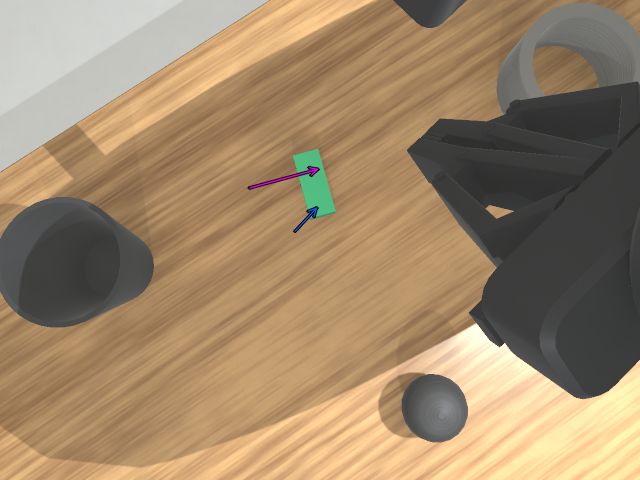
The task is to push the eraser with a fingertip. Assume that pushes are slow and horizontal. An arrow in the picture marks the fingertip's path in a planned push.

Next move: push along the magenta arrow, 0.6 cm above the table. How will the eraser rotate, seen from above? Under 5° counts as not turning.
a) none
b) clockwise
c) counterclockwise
b
